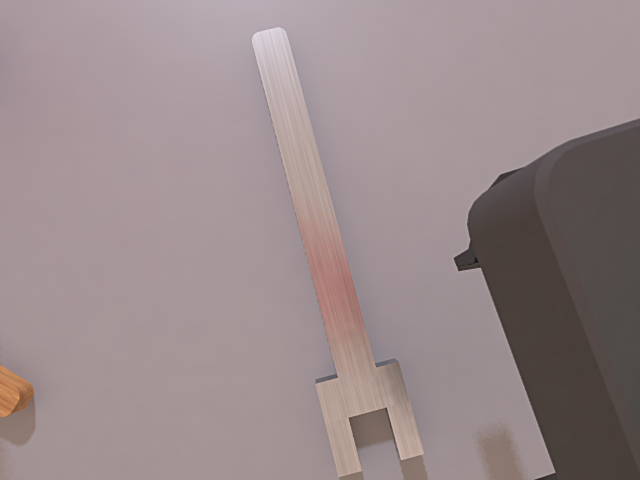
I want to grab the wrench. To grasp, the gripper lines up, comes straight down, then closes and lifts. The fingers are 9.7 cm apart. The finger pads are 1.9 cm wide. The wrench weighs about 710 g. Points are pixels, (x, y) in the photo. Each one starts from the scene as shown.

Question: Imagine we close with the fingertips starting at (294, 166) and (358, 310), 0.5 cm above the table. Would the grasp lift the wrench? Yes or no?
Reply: No

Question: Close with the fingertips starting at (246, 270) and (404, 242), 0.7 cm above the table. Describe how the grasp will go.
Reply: It's held firmly, and lifts cleanly.

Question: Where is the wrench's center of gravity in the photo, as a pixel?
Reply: (325, 254)

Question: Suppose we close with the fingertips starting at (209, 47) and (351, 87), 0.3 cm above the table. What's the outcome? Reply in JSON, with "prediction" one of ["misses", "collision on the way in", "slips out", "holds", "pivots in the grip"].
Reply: {"prediction": "pivots in the grip"}

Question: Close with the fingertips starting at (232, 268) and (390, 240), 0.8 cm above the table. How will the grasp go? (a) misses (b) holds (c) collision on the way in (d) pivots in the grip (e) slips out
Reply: b
